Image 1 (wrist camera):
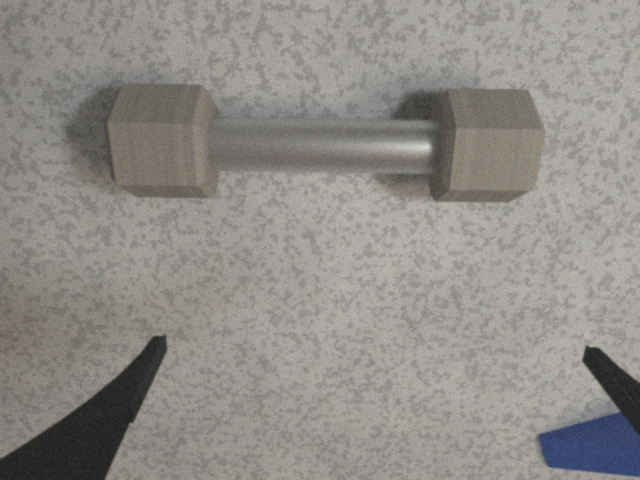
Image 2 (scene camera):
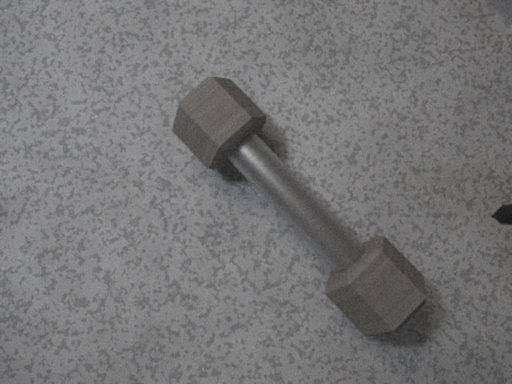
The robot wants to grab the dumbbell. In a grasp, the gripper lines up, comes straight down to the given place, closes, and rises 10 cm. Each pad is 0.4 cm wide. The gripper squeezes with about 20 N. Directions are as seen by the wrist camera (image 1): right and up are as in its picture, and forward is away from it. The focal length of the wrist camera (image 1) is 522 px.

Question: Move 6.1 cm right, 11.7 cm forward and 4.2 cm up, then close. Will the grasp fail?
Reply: Yes

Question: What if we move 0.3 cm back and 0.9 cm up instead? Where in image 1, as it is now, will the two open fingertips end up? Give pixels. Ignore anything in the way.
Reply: (163, 304) and (589, 315)

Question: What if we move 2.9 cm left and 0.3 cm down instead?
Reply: (45, 353) and (463, 364)
